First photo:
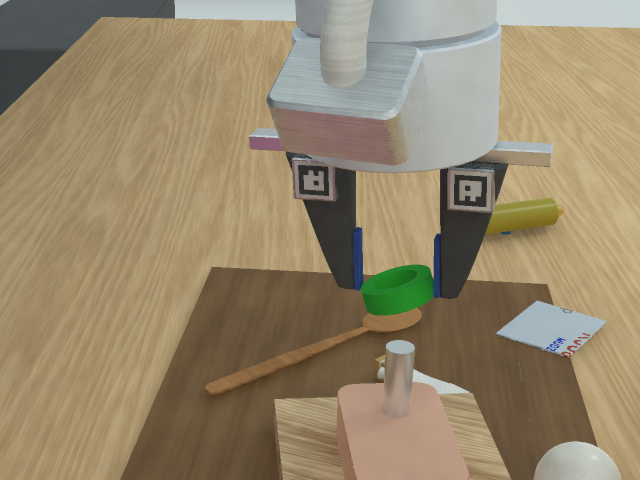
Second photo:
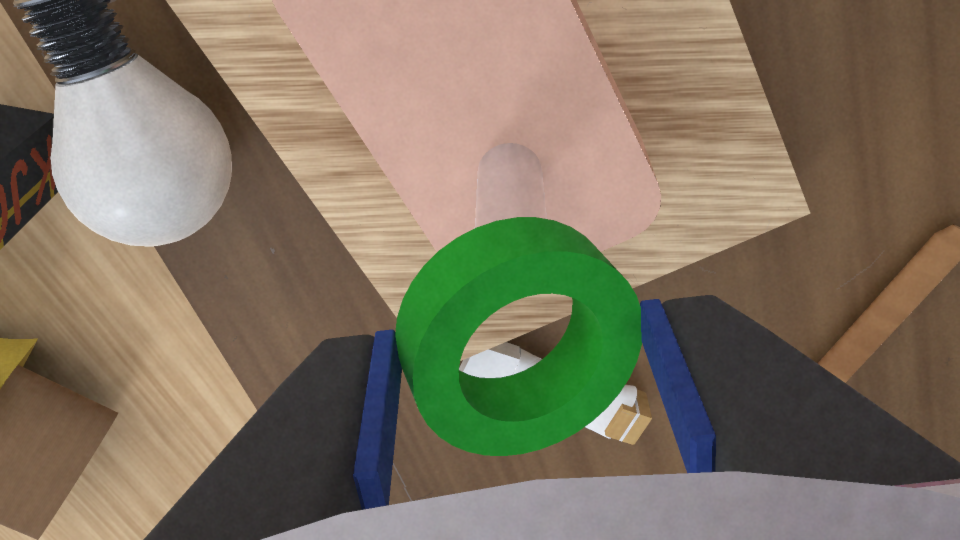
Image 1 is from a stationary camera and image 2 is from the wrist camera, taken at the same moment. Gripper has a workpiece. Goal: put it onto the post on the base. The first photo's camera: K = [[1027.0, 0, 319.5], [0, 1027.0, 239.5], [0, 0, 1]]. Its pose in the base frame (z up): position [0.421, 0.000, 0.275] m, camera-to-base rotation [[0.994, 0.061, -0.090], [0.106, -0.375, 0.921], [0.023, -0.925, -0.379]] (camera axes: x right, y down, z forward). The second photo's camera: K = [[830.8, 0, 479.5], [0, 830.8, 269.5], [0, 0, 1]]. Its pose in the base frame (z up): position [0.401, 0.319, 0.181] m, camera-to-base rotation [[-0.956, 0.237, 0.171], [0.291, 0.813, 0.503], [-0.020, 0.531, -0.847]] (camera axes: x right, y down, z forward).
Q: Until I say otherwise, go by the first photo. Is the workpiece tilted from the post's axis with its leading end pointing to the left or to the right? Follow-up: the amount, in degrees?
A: right, 19°

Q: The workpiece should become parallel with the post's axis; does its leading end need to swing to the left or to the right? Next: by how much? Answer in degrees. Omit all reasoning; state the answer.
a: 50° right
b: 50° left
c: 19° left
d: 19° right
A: c

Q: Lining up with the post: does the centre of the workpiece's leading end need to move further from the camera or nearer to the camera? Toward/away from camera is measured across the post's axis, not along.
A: further

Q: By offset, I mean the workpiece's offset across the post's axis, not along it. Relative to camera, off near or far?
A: Near

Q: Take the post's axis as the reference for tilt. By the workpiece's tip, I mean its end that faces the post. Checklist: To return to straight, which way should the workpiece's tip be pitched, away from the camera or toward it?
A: The tip should be pitched 4° away from the camera.

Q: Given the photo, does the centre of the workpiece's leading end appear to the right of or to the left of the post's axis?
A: left

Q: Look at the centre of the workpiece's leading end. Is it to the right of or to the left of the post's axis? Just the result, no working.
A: left
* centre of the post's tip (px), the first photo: (400, 346)
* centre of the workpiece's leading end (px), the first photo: (401, 299)
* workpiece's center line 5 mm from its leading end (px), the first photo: (398, 288)
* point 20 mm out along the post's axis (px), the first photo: (402, 304)
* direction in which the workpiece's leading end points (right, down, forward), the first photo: [0.29, 0.92, 0.27]
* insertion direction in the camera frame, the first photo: [-0.02, 0.92, 0.38]
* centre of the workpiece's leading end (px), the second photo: (506, 319)
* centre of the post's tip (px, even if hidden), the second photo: (511, 258)
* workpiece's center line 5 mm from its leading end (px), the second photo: (520, 340)
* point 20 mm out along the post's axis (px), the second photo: (513, 334)
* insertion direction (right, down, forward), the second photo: [0.02, -0.53, 0.85]
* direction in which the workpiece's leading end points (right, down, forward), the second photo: [-0.31, -0.48, 0.82]
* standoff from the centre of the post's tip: 24.7 mm
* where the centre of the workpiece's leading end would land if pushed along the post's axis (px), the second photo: (505, 226)
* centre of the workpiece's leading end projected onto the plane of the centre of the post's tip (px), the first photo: (398, 353)

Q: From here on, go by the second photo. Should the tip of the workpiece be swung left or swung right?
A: It should be swung right.

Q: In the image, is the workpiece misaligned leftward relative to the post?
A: Yes

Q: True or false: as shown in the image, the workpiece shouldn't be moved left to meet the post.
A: True
